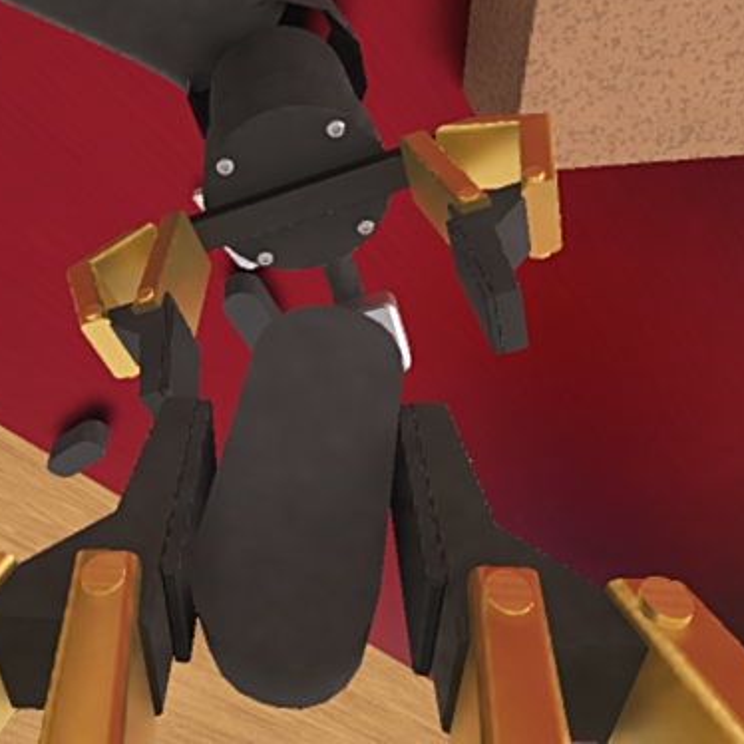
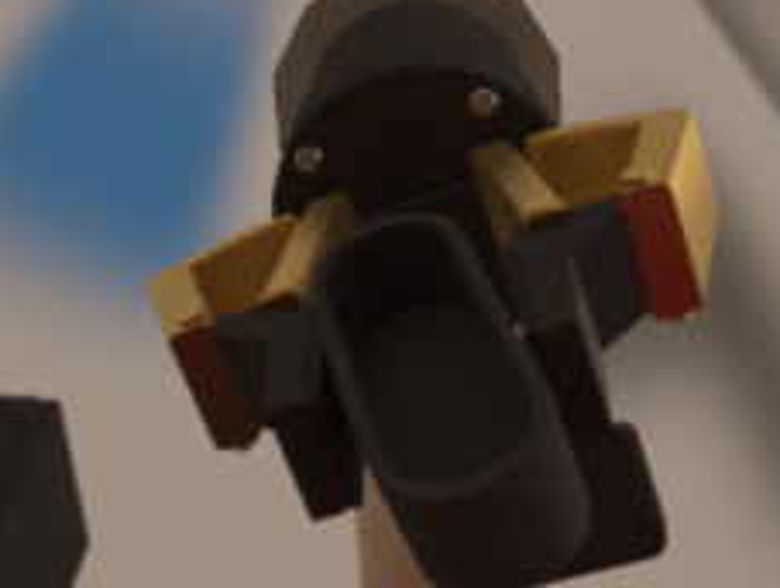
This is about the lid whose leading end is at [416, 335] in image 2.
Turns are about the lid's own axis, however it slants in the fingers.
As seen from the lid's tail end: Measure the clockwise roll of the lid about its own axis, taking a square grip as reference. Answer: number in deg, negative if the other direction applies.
10
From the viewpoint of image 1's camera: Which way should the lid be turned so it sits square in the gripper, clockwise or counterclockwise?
counterclockwise
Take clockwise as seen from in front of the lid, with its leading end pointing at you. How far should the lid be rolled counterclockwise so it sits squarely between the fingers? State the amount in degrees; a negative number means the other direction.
-10
